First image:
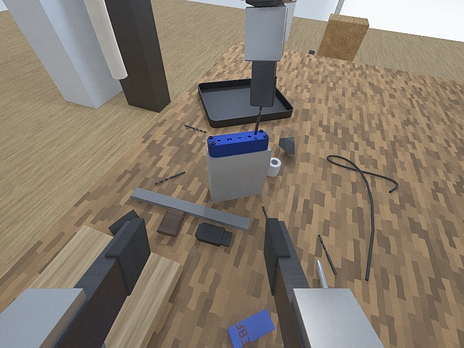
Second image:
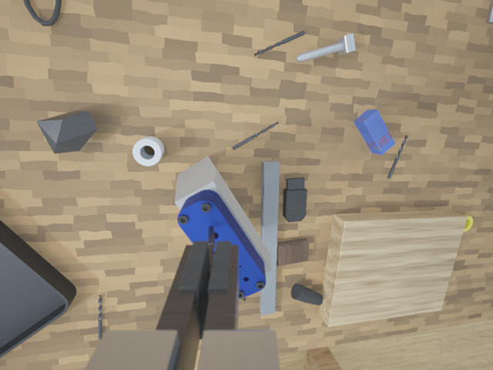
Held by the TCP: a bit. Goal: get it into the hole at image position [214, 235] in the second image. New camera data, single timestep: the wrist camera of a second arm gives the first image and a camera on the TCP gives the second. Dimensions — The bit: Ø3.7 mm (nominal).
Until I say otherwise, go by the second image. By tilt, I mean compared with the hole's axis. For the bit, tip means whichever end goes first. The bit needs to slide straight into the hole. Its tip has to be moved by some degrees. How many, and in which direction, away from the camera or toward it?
10 degrees, toward the camera.
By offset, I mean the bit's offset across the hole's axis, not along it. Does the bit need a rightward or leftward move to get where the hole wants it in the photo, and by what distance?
Rightward, 3.0 mm
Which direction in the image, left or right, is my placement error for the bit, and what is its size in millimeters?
Left, 3.0 mm
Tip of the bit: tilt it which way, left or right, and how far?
6° to the right
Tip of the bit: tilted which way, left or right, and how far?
6° to the left
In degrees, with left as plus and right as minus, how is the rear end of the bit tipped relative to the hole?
-6°
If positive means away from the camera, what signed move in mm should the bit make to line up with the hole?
+6.7 mm
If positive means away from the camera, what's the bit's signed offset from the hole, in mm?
-6.7 mm
